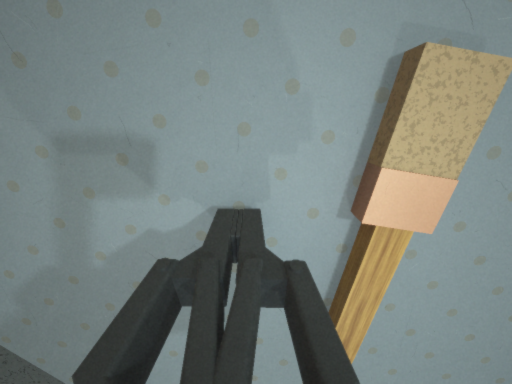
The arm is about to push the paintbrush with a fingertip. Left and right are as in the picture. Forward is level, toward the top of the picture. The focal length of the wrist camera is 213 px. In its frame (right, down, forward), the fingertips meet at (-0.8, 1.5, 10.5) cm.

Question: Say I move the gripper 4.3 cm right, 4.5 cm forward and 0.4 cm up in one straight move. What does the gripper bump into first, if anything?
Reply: Nothing
